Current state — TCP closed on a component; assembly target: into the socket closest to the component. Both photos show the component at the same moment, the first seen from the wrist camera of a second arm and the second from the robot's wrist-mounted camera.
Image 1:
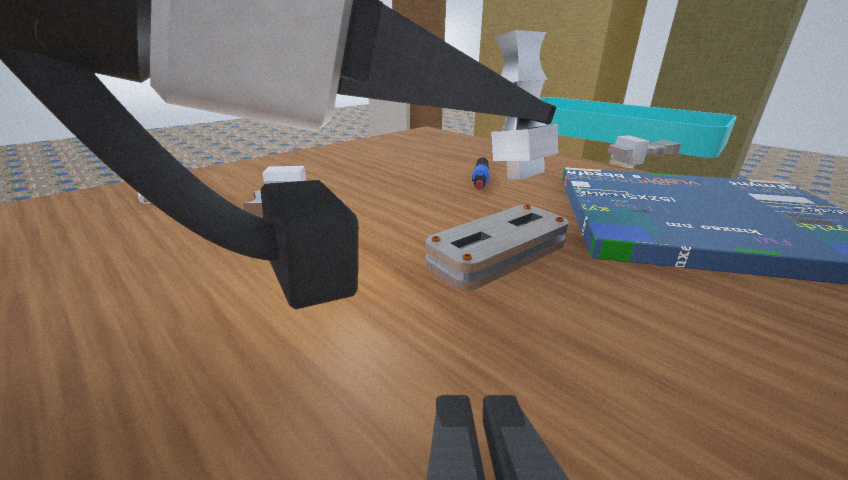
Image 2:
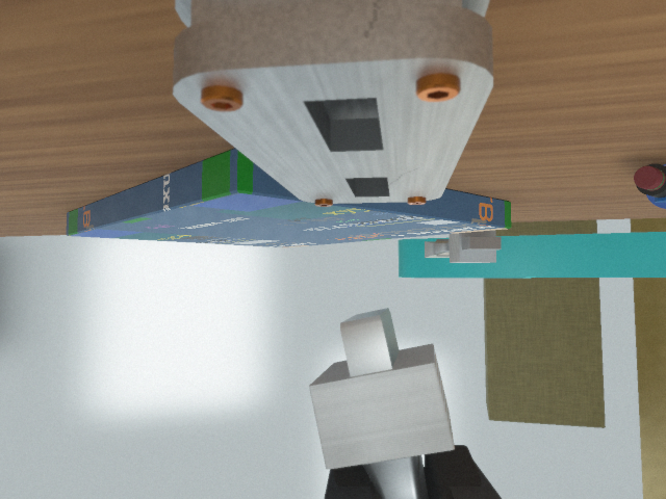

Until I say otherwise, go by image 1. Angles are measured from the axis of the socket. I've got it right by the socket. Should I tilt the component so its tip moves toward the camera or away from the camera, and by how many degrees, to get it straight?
Tip away from the camera, 7°

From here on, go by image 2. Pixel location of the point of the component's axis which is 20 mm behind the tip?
(389, 419)

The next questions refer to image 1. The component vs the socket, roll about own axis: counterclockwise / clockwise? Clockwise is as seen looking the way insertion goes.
counterclockwise

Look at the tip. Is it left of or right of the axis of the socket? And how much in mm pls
2.8 mm left

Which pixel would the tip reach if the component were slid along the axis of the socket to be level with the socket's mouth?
(519, 222)

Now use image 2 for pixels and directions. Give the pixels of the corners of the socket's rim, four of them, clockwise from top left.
(344, 178), (387, 177), (389, 196), (355, 197)

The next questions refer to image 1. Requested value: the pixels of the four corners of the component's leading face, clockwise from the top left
(508, 179), (532, 172), (543, 172), (520, 179)

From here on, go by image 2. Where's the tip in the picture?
(366, 314)

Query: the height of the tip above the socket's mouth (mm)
25.6

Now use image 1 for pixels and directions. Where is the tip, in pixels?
(526, 175)

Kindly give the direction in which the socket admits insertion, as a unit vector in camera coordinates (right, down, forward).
[-0.01, 0.89, 0.46]

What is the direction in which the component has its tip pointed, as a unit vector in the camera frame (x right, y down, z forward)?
[0.12, 0.95, 0.30]

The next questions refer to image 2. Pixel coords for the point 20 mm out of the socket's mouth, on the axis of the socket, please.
(370, 285)

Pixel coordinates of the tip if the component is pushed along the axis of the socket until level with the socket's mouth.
(365, 183)

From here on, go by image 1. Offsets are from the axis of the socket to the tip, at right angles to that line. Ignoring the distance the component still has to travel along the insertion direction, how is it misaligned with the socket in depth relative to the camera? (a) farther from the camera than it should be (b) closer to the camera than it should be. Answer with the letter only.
b

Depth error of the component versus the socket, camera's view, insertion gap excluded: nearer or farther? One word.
nearer

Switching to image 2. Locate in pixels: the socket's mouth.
(369, 188)

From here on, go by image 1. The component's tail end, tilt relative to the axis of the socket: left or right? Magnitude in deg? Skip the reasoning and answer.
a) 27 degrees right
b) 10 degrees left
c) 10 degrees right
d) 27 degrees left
b

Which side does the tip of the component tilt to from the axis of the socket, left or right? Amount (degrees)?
10 degrees right

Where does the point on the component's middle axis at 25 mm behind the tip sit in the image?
(524, 124)

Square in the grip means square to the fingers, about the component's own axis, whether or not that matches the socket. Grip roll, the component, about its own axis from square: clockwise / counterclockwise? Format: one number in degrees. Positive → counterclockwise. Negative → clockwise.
11

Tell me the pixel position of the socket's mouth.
(525, 219)

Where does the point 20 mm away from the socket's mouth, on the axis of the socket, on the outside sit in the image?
(530, 184)
